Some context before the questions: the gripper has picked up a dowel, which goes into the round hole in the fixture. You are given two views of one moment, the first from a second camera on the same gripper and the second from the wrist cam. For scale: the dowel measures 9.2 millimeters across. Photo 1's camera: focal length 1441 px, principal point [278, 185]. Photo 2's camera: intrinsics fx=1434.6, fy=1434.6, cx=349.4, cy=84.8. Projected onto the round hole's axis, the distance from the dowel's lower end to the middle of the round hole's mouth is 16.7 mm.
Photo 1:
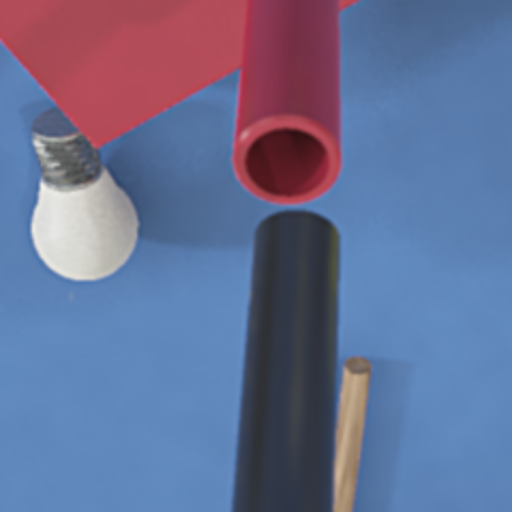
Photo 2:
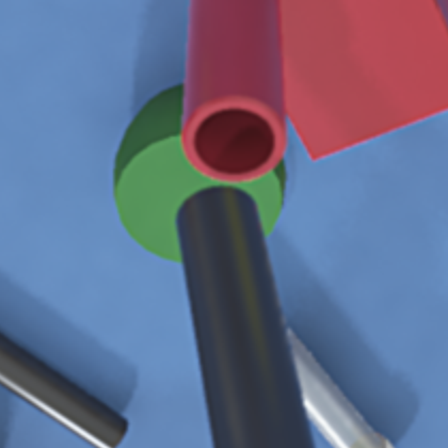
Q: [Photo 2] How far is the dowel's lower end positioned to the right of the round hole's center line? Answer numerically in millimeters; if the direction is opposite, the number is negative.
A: -2
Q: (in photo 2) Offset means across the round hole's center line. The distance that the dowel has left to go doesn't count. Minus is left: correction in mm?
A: 2 mm
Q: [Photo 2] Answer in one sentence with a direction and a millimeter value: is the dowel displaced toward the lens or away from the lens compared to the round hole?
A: It is displaced 2 mm toward the lens.
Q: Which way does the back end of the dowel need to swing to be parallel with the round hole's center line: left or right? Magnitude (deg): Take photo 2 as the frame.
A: 8 degrees left
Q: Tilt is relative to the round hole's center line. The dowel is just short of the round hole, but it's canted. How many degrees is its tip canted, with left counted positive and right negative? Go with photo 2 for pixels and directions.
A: +8°
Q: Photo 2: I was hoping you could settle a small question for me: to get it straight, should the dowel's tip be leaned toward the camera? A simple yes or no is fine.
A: No
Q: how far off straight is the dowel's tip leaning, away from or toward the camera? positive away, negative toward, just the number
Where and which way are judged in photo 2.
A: -2°
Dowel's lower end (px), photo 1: [297, 240]
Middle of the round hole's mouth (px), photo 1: [287, 163]
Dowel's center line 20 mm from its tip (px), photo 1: [289, 394]
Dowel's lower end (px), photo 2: [217, 217]
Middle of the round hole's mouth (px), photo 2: [234, 141]
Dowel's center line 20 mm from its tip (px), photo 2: [244, 349]
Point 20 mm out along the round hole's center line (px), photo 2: [233, 248]
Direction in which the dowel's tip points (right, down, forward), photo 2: [-0.21, -0.57, 0.79]
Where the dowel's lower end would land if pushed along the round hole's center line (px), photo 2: [219, 130]
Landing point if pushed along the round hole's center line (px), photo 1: [299, 148]
